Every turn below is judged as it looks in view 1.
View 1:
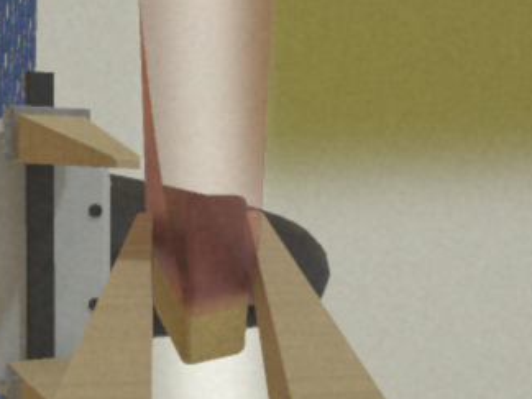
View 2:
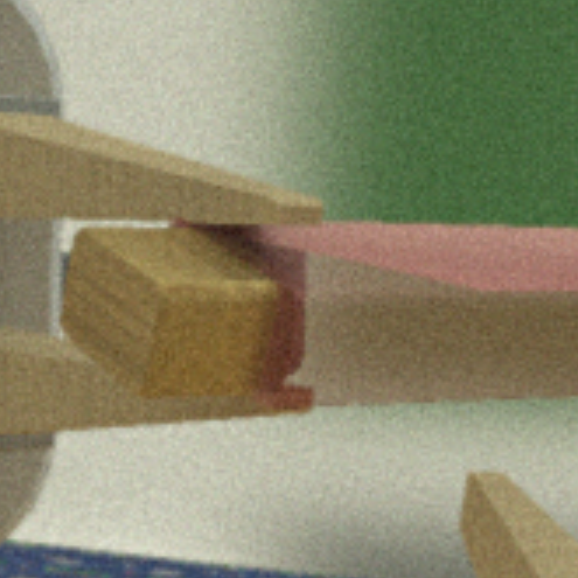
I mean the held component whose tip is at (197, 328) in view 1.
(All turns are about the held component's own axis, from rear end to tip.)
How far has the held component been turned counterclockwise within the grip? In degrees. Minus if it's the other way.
17
